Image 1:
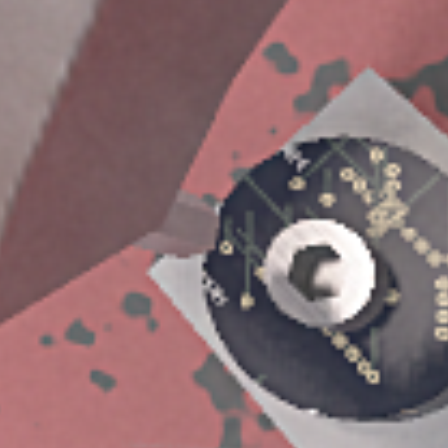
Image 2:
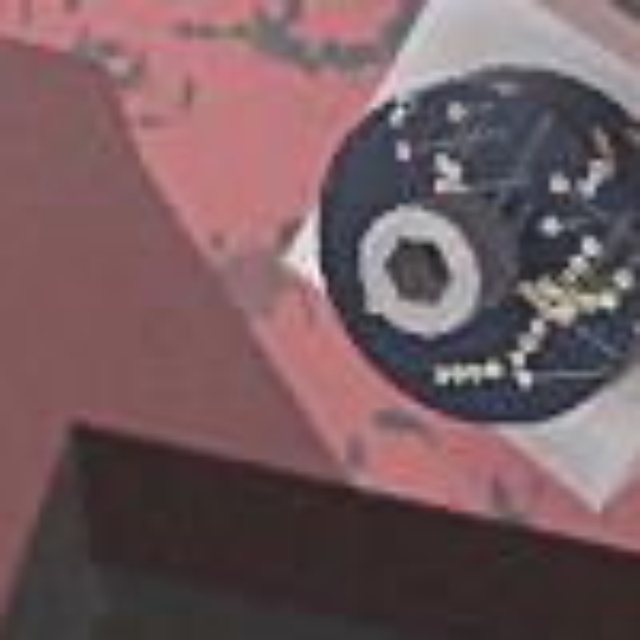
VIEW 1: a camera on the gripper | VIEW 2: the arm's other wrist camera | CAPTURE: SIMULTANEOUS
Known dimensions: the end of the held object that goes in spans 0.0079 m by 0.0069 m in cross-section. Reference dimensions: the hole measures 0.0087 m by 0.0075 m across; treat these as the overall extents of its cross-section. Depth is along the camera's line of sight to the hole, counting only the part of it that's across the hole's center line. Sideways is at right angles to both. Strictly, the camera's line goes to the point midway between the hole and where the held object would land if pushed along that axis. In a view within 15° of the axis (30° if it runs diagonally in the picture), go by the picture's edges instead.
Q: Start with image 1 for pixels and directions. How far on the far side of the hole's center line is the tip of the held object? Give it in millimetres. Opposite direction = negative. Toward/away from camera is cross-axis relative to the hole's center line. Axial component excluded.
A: +6.6
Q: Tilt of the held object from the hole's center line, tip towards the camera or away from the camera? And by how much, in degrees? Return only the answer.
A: 0 deg
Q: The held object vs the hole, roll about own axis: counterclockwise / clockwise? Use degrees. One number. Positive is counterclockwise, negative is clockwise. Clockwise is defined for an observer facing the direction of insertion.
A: +6
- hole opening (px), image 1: (317, 271)
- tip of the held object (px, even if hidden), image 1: (191, 227)
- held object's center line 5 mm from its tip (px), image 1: (176, 222)
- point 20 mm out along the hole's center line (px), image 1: (277, 252)
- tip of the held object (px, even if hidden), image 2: (257, 278)
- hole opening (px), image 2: (418, 271)
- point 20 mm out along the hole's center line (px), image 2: (330, 313)
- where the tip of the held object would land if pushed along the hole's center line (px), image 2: (410, 212)
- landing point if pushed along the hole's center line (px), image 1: (268, 262)
